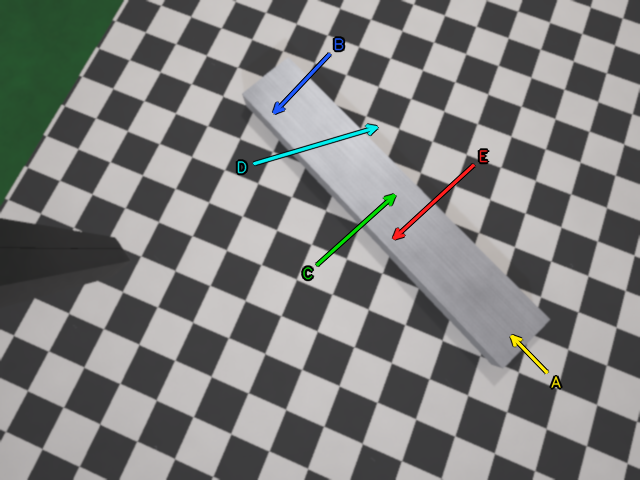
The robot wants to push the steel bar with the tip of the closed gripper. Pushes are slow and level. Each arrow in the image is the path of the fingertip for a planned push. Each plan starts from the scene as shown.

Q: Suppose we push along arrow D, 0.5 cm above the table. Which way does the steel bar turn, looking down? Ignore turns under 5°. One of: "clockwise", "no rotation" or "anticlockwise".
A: clockwise

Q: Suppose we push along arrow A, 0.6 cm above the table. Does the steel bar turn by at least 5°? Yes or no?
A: No

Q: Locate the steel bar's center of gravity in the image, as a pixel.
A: (385, 203)
